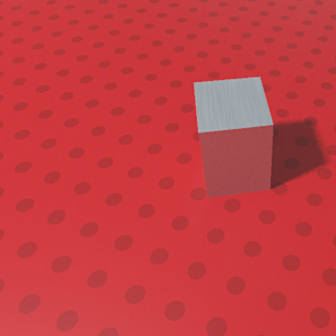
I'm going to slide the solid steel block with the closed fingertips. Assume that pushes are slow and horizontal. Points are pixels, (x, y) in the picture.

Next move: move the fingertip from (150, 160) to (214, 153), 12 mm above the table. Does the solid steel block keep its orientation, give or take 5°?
Yes.
